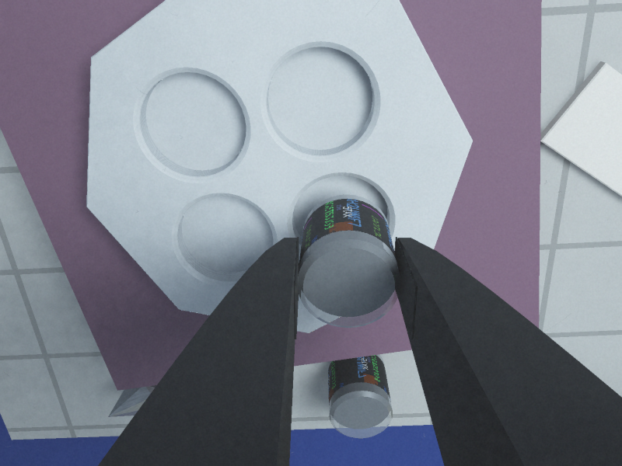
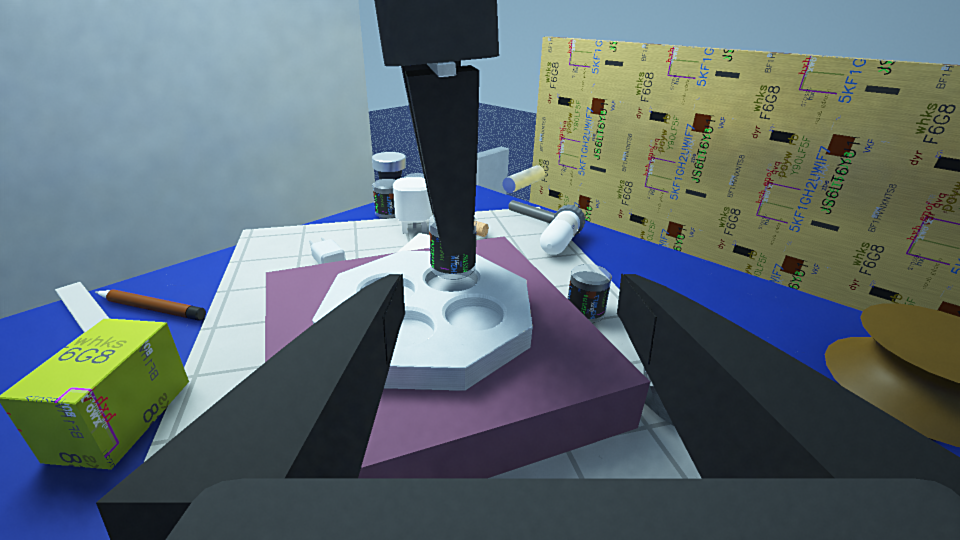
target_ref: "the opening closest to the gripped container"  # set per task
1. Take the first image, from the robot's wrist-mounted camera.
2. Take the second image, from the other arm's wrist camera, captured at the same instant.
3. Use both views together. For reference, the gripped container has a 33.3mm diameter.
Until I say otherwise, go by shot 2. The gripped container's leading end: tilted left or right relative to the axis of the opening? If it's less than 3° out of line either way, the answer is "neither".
neither
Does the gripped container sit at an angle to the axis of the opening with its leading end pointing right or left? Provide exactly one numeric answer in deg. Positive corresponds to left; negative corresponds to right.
0
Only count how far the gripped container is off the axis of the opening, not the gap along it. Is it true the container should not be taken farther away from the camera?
Yes
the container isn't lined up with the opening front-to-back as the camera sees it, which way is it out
back, away from the camera
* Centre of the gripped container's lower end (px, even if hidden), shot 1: [345, 232]
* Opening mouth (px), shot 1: [341, 223]
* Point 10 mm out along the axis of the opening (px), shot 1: [342, 234]
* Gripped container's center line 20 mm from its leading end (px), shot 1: [347, 256]
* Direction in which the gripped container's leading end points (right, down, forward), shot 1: [0.04, -0.43, 0.90]
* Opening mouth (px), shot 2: [451, 276]
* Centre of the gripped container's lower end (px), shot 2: [453, 269]
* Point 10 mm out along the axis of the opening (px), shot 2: [451, 264]
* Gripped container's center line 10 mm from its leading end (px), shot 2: [453, 257]
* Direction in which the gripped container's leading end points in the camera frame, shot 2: [-0.03, 0.86, 0.52]
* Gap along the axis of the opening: 5 mm
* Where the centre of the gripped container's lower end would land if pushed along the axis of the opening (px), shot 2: [453, 275]
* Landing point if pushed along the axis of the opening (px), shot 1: [345, 226]
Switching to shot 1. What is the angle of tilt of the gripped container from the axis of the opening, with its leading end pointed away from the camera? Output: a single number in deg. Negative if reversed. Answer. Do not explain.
0
